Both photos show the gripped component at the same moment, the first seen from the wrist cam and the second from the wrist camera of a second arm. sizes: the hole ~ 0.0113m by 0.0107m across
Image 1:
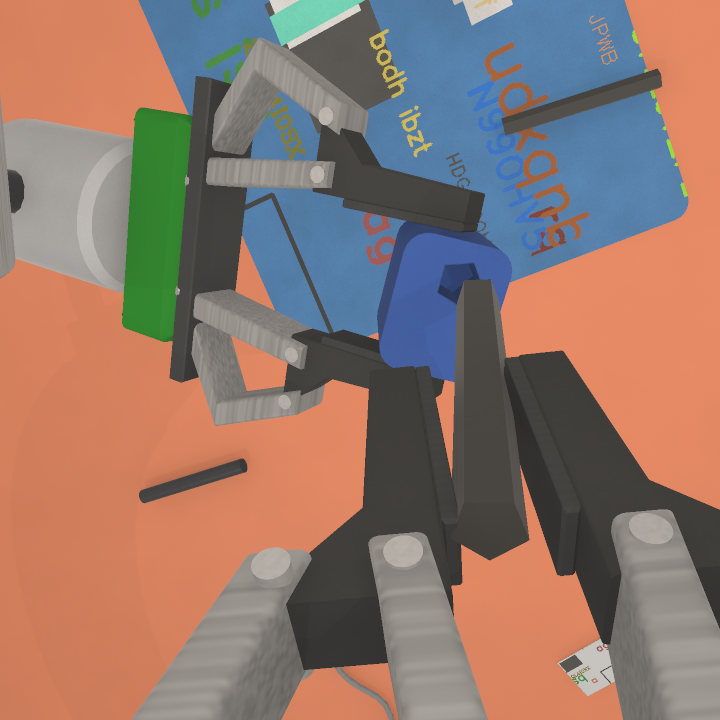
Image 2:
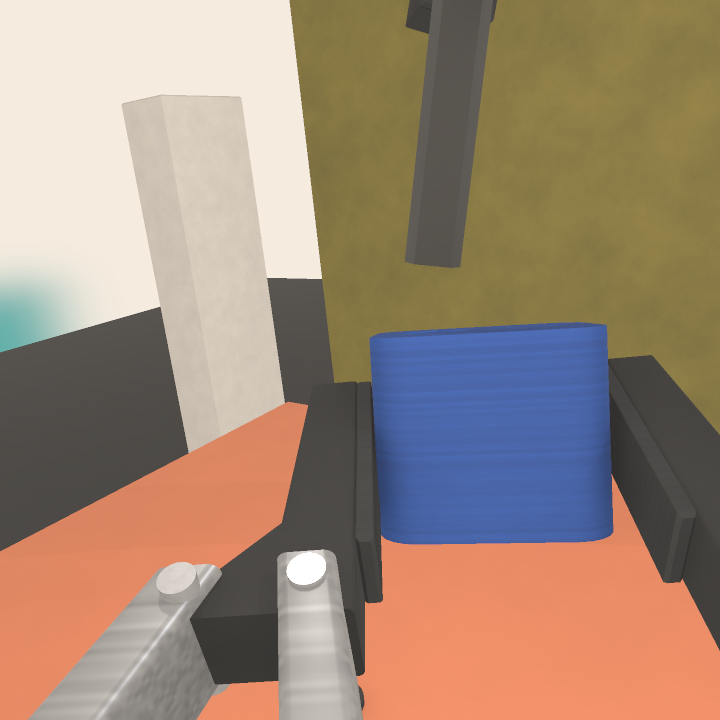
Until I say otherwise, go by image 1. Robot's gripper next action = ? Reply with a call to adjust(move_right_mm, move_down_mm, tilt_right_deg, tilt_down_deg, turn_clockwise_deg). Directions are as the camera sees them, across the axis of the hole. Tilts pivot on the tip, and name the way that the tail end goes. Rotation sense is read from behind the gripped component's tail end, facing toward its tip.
adjust(-2.4, -0.5, 8, -8, 0)
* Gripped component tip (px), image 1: [477, 296]
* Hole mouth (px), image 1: [460, 283]
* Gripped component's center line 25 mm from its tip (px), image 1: [480, 342]
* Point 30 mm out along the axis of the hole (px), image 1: [481, 315]
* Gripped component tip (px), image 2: [432, 265]
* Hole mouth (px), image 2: [435, 331]
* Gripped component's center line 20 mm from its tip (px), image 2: [446, 144]
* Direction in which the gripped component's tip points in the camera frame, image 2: [-0.09, 0.98, 0.19]
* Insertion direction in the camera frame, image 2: [0.06, 1.00, 0.07]
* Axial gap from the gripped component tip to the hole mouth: 11 mm
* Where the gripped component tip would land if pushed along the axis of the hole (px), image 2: [435, 331]
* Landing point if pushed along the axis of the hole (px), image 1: [470, 285]
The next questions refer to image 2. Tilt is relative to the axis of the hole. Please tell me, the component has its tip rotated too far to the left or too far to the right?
Too far to the left.
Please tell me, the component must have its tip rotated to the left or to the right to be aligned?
To the right.
